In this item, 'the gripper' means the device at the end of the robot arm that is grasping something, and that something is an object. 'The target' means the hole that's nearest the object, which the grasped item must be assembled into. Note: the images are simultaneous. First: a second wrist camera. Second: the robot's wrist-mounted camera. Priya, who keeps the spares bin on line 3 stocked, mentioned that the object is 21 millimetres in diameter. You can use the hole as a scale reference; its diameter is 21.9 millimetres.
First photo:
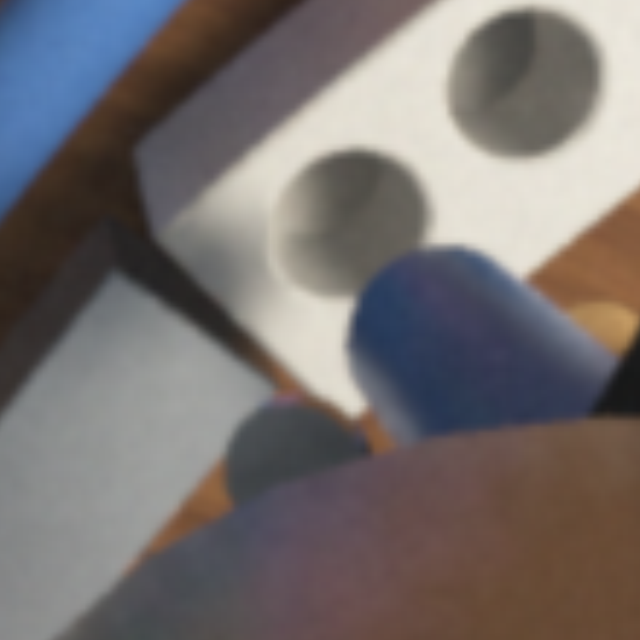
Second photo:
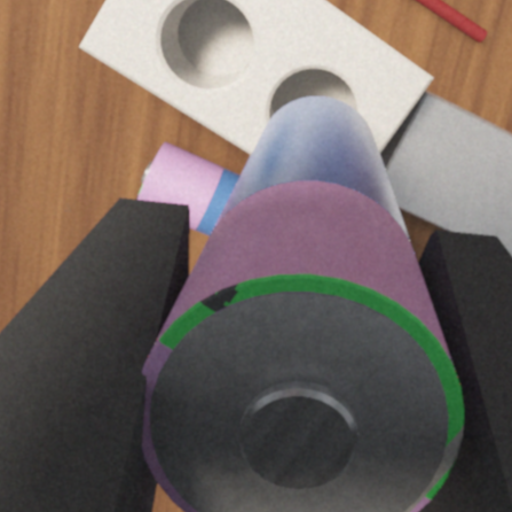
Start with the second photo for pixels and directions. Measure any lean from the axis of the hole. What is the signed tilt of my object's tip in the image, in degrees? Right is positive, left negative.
5°

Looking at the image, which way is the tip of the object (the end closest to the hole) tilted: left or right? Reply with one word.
right

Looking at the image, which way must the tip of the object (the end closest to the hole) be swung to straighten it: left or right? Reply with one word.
left

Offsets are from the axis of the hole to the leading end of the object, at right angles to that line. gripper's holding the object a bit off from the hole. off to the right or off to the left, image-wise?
to the left

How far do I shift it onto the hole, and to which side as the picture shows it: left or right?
2.0 mm to the right

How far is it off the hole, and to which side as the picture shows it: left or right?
2.0 mm to the left
